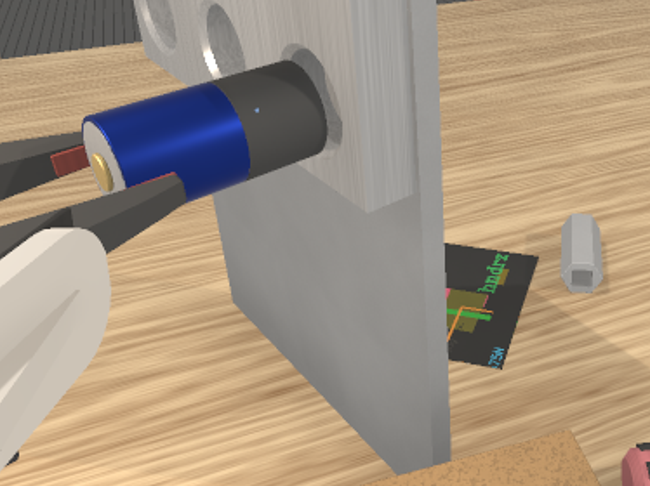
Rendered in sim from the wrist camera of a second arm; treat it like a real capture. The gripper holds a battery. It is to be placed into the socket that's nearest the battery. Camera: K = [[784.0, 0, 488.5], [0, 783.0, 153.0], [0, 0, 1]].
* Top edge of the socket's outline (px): (291, 51)
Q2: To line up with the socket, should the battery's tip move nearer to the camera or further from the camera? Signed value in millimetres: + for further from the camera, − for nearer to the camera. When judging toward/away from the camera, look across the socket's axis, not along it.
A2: 5
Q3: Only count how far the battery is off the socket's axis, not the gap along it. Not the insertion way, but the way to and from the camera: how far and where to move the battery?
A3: 5 mm farther from the camera
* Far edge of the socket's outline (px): (288, 108)
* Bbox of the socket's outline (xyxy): [282, 50, 338, 152]
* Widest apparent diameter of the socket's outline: 107 px
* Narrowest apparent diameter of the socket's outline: 46 px
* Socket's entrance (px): (309, 102)
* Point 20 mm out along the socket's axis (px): (240, 123)
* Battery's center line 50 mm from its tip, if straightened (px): (103, 169)
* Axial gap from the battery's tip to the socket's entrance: 5 mm
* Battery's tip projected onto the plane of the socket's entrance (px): (317, 102)
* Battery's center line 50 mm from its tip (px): (105, 171)
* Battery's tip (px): (300, 107)
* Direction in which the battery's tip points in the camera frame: [0.73, -0.32, 0.61]
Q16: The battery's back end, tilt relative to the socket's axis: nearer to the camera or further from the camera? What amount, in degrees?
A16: Nearer, 1°
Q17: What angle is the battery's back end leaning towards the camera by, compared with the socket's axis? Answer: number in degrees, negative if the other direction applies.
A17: 1
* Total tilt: 2°
